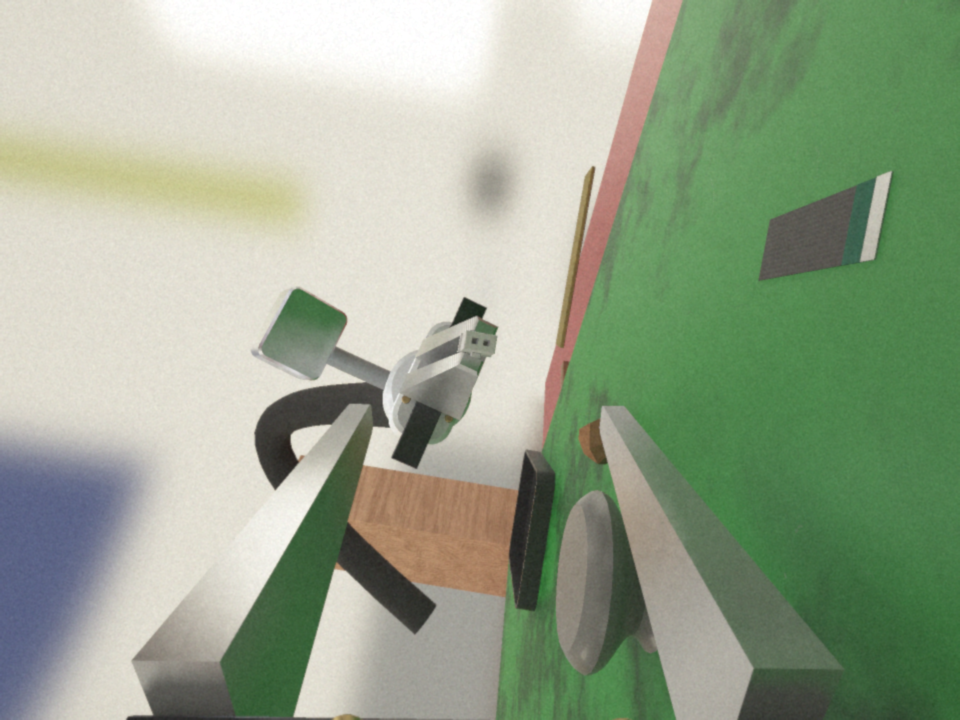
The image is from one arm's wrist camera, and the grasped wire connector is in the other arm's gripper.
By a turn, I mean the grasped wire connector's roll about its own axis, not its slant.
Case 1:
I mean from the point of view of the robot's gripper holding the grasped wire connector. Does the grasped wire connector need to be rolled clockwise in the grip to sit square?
no
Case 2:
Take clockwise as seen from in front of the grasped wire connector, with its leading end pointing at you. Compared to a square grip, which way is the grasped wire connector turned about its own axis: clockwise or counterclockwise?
counterclockwise
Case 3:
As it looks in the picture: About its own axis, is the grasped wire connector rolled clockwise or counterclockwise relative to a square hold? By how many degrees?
counterclockwise, 15 deg
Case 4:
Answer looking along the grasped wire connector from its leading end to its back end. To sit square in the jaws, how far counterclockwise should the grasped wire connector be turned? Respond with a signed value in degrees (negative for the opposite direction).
-15
